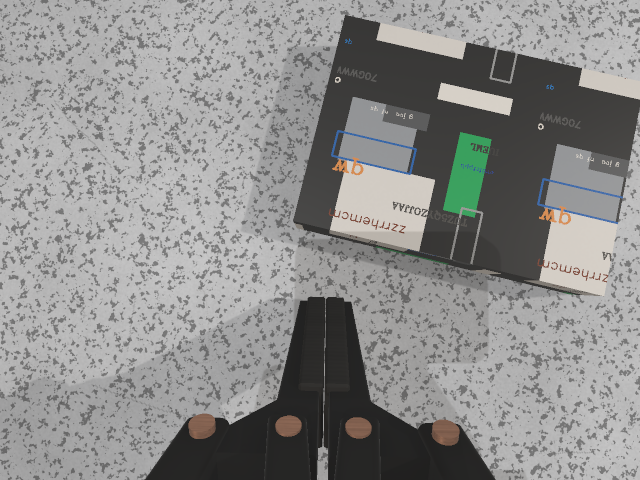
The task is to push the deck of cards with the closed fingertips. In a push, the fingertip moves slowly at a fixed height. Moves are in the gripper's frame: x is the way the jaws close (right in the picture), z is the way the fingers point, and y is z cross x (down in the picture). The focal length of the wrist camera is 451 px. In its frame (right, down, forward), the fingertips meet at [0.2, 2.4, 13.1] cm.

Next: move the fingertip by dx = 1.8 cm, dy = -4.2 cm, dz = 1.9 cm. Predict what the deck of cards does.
It slides, and turns clockwise by about 20° (seen from above).
